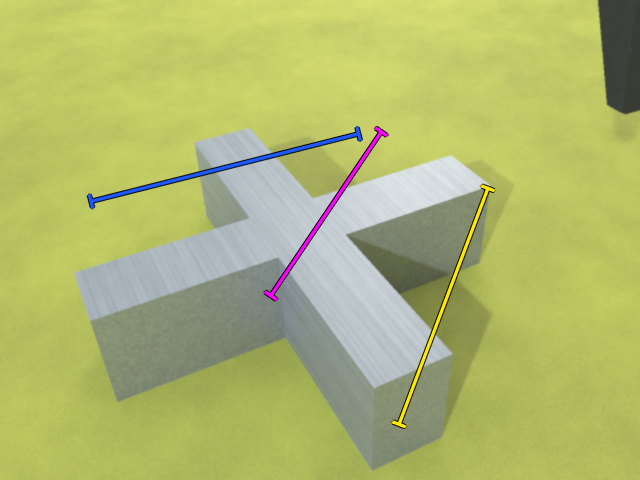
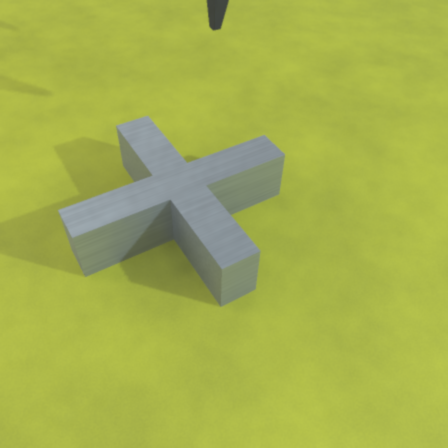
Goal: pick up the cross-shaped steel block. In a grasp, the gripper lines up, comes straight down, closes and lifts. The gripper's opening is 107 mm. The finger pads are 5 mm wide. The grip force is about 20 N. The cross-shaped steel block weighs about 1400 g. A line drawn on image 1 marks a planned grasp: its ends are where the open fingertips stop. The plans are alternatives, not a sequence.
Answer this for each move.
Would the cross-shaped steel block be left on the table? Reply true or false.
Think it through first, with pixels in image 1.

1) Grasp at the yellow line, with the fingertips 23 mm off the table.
Open fingertips: (399, 424) and (487, 188)
Way in: clear.
The fingers overlap it by 10 mm from their tips.
They meet a corner or a slope.
That's too steep for friction to hold.
Answer: true

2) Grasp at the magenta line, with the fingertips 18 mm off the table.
Open fingertips: (270, 295) and (381, 131)
Way in: a finger hits the cross-shaped steel block at (271, 261).
Answer: true
